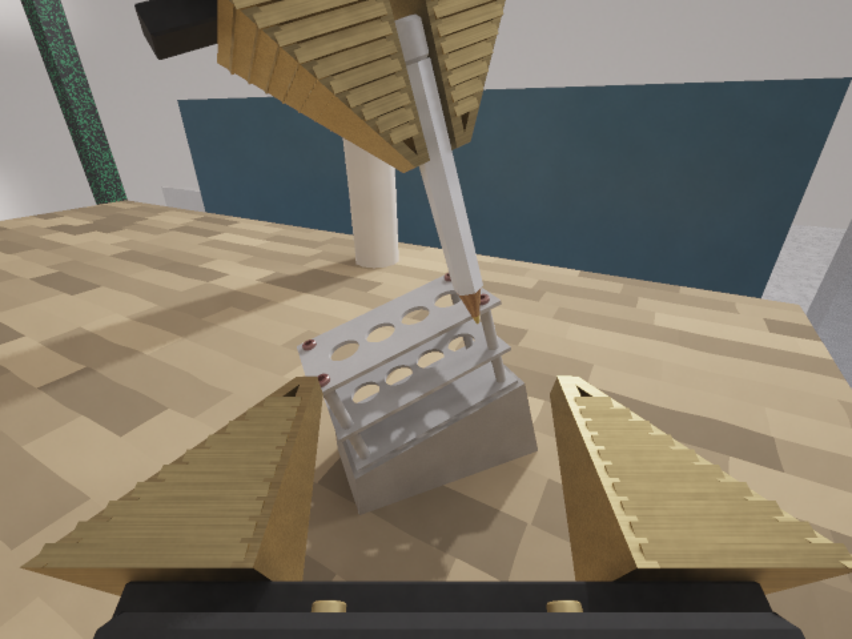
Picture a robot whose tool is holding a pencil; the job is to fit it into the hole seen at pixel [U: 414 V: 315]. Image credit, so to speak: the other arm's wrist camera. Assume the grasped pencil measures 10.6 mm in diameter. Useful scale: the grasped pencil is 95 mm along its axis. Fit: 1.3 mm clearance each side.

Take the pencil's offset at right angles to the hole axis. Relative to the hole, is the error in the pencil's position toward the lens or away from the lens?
Toward the lens

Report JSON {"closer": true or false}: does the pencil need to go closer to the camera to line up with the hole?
{"closer": false}

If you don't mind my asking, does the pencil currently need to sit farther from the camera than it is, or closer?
farther

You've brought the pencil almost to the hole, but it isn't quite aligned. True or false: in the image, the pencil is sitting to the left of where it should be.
False

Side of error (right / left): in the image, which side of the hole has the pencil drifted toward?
Right
